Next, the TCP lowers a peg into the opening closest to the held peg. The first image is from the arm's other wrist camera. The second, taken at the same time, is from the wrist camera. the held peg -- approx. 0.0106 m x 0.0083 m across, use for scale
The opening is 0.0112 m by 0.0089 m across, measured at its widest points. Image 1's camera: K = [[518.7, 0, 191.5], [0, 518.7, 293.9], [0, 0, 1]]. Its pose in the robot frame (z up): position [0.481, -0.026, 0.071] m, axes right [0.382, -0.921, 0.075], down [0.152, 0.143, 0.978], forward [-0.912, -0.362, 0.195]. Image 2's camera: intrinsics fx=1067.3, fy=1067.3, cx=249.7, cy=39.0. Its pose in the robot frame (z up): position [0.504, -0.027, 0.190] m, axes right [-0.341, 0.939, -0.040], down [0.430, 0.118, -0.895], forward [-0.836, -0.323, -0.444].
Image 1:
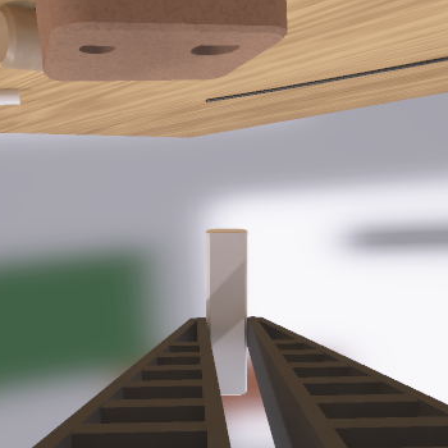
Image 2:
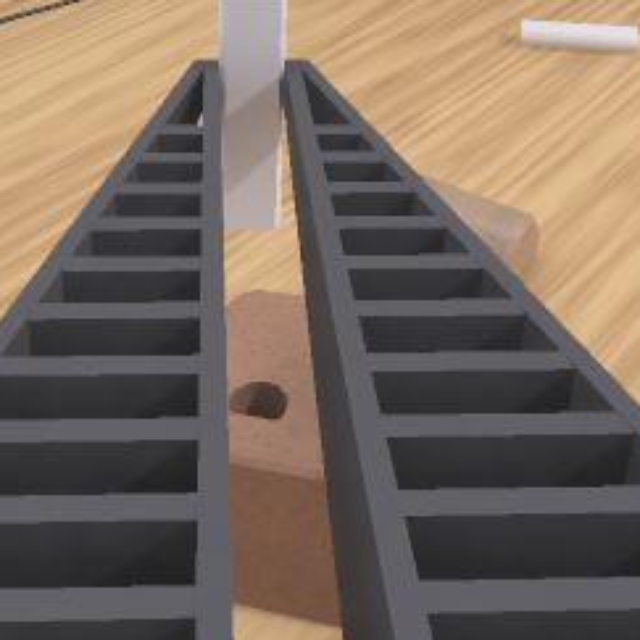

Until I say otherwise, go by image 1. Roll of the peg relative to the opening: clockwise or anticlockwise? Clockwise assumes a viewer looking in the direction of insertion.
anticlockwise

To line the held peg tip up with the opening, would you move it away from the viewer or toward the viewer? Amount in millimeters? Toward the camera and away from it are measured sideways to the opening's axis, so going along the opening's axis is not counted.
0.1 mm toward

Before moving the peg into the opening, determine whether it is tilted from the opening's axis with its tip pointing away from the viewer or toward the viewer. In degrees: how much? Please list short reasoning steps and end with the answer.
Tip at (226, 230)
30 mm back along its center line: (226, 345)
If it were straight, that would be at (233, 346)
The difference has a component of 1.1 px away from the viewer
At about 1.15 px/mm, that's 1.1 / 1.15 = 1.0 mm
Its rear end leans asin(1.0 / 30) = 2° that way, so its tip points toward the viewer
So: 2° toward

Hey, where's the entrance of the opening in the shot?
(215, 49)

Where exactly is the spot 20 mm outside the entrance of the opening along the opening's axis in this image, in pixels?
(220, 139)

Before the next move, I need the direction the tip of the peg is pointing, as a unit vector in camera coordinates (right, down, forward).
[-0.02, -0.97, -0.23]

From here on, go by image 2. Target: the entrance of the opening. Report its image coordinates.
(257, 402)

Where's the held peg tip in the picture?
(249, 221)

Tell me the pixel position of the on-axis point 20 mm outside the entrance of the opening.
(253, 320)

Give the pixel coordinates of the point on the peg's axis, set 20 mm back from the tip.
(250, 118)

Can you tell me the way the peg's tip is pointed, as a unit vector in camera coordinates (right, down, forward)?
[-0.02, 0.91, 0.41]

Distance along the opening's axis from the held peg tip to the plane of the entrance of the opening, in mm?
41.7 mm

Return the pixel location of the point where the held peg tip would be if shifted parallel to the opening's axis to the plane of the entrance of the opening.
(258, 402)

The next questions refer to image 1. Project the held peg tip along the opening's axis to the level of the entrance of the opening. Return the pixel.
(215, 49)
